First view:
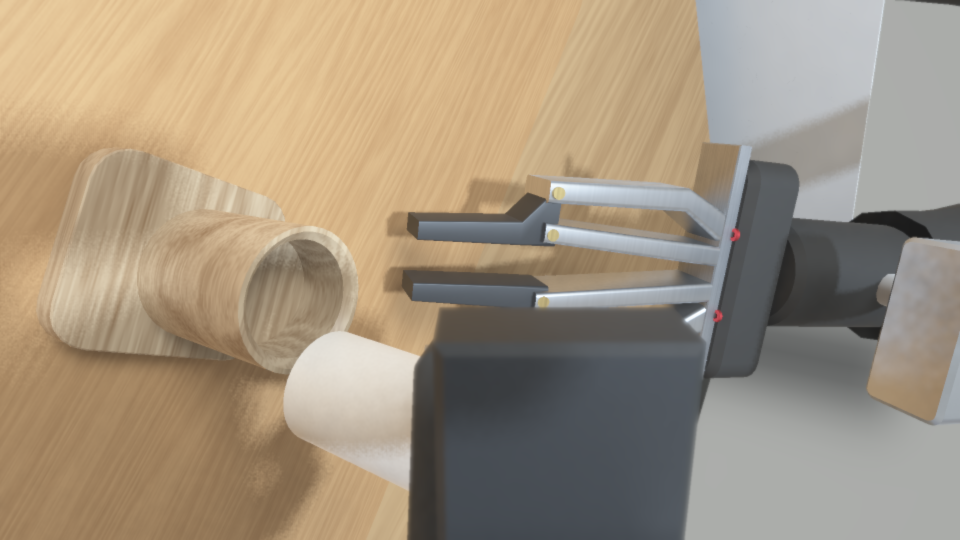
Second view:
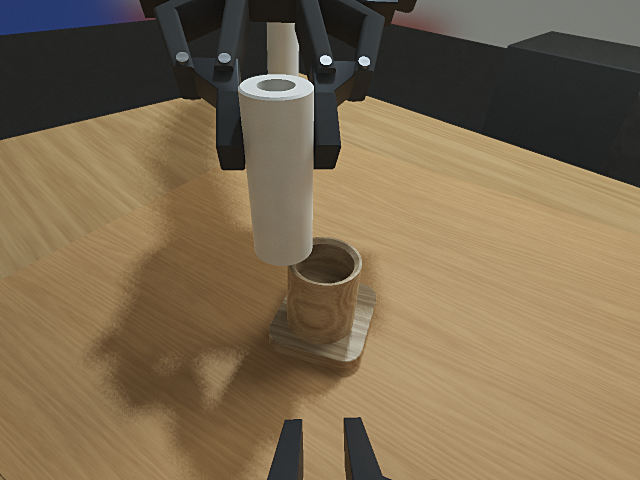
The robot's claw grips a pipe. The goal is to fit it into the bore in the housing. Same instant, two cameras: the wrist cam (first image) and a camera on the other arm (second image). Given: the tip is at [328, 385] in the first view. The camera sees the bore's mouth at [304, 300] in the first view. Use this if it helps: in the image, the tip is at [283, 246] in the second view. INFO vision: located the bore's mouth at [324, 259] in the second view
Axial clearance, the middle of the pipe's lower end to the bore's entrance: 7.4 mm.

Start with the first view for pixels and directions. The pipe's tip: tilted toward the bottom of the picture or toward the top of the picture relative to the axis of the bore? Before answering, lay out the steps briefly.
Tip at [328, 385]
20 mm back along its center line: [394, 412]
If it were straight, that would be at [394, 409]
The difference has a component of 2.6 px toward the bottom of the picture
At about 4.86 px/mm, that's 2.6 / 4.86 = 0.5 mm
Its back end leans asin(0.5 / 20) = 1° that way, so its tip points toward the top of the picture
So: Up
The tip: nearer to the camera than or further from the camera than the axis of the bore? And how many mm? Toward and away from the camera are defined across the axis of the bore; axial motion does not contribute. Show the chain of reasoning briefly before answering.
The first view: tip at [328, 385], bore at [304, 300]
The second view: tip at [283, 246], bore at [324, 259]
Let g be the gap along the axis, d the offset away from the first view's camera, and s the offset downward in the first view
s ≈ 16.6 mm
In the first view it looks 10.7 mm out along the axis: 0.67 g + 0.74 d - 0.06 s = 10.7
In the second view it looks 4.1 mm out along the axis: 0.76 g - 0.6 d + 0.24 s = 4.1
Solving: g = 7.4 mm, d = 9.1 mm
So: Further, 9.1 mm
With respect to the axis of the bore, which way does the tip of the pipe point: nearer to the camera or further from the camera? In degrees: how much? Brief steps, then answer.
If it were straight, the pipe would be seen about 47° from end-on
It's seen about 48° from end-on
Its back end leans 48 - 47 = 1° further from the camera, so its tip points nearer to the camera
So: Nearer, 1 degree
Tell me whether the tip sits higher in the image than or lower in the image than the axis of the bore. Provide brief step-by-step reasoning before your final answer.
Tip at [328, 385], bore at [304, 300]
Gap along the axis ≈ 7.4 mm
Pushed straight in, it lands at [307, 377]
Its miss has a component of 72.7 px toward the bottom of the picture
Scale that way ≈ 4.37 px/mm
Offset = 72.7 / 4.37 = 16.6 mm
So: Lower
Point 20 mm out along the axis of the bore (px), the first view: [368, 317]
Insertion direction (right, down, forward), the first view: [-0.83, -0.15, 0.53]
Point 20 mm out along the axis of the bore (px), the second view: [327, 224]
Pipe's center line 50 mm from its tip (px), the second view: [278, 142]
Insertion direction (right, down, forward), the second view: [-0.05, 0.79, 0.61]
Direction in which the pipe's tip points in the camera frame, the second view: [-0.02, 0.78, 0.62]
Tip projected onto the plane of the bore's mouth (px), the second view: [283, 259]
